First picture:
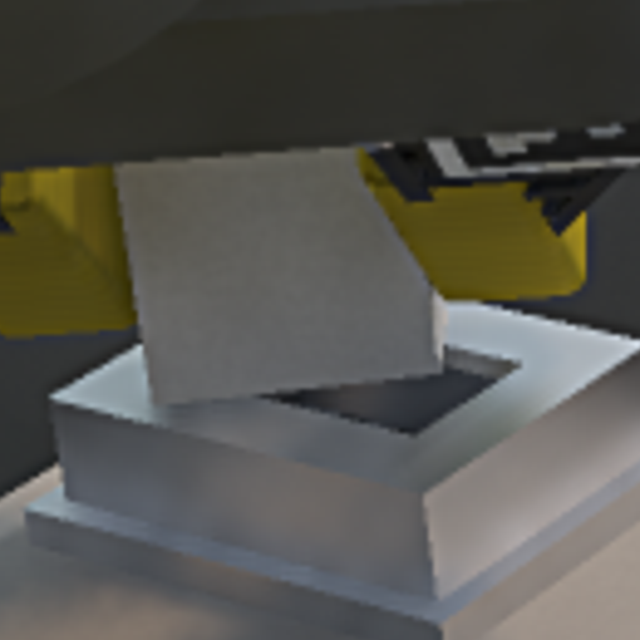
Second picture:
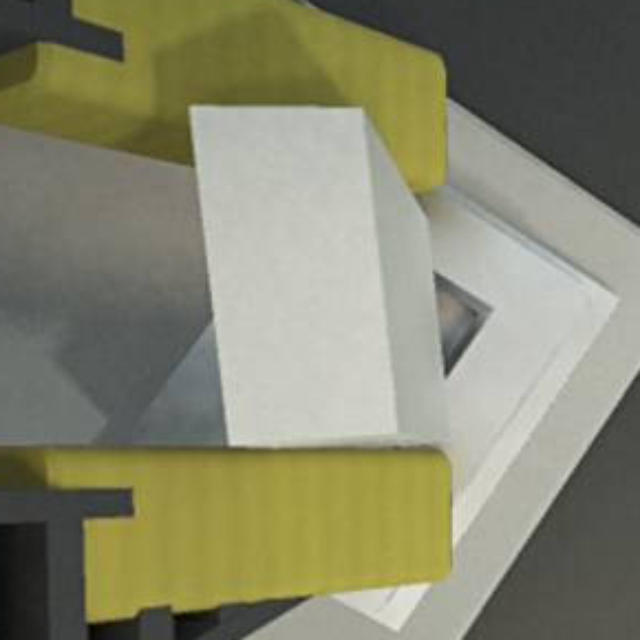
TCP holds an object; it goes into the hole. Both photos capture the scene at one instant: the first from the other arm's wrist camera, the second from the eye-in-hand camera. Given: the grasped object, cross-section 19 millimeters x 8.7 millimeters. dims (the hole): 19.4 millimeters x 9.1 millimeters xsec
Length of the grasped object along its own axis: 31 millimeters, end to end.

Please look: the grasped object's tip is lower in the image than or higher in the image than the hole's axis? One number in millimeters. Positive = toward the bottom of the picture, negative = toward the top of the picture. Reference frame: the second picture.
-3.5

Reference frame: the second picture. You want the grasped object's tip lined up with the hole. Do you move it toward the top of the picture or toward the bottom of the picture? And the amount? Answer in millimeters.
down, 3.5 mm

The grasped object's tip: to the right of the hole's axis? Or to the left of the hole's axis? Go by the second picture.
right

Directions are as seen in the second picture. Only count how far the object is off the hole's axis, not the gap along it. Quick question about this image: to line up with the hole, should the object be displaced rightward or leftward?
It should be displaced leftward.

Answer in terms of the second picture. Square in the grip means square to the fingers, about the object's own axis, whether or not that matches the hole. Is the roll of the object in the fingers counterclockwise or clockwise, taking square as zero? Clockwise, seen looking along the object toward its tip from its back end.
counterclockwise

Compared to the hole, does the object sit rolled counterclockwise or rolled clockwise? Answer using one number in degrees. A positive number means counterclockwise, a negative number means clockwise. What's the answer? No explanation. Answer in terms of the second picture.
+38

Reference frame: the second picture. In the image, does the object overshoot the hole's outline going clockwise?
No.

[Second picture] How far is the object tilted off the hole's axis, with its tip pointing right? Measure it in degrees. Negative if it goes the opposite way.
0
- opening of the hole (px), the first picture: (350, 370)
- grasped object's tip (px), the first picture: (302, 361)
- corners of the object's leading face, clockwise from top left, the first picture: (168, 348), (447, 317), (439, 373), (152, 406)
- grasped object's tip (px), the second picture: (383, 334)
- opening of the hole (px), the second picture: (363, 375)
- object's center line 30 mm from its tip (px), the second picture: (300, 277)
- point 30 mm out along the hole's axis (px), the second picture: (270, 336)
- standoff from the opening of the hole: 0.1 mm
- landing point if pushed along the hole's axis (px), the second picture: (383, 334)
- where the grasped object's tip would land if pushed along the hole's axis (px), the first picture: (302, 363)
